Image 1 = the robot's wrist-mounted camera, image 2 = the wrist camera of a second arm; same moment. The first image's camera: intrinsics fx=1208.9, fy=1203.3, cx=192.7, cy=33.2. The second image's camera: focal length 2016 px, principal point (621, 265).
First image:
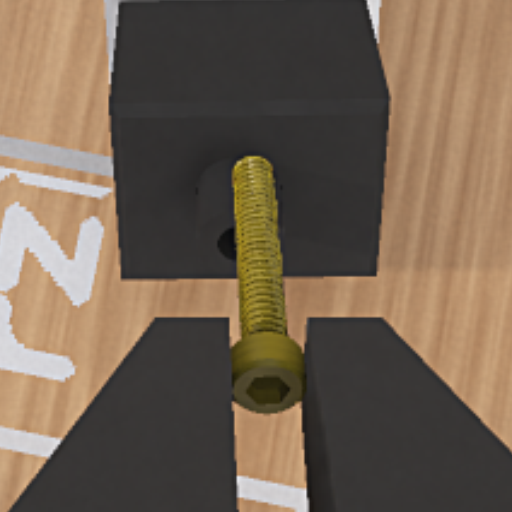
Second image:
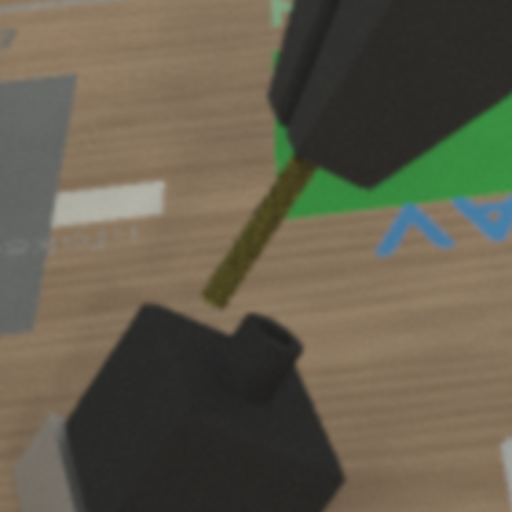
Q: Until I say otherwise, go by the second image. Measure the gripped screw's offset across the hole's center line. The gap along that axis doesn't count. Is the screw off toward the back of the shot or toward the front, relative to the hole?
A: Toward the front
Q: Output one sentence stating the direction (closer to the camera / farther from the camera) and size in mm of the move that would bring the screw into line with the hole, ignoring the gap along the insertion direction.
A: Move it 3.1 mm farther from the camera.
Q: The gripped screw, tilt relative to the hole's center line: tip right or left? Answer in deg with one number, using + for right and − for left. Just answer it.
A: 0
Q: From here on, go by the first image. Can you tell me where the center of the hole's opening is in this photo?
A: (241, 243)
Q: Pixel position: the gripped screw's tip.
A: (252, 170)
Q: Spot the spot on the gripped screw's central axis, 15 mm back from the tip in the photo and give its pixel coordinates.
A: (260, 277)
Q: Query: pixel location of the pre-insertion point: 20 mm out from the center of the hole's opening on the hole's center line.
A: (248, 396)
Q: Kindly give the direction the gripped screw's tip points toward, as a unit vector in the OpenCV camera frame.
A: [0.00, -0.52, 0.85]
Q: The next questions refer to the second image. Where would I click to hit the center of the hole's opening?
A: (274, 333)
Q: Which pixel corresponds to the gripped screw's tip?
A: (211, 301)
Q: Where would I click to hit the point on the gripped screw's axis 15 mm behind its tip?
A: (273, 208)
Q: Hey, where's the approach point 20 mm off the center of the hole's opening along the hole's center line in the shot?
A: (357, 211)
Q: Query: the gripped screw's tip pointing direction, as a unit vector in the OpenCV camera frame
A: [-0.57, 0.80, 0.21]
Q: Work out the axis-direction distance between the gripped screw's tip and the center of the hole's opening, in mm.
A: 0.2
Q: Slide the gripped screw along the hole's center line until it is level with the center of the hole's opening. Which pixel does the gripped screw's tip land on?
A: (211, 302)
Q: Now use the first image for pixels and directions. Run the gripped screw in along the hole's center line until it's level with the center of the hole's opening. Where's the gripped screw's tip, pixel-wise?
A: (252, 170)
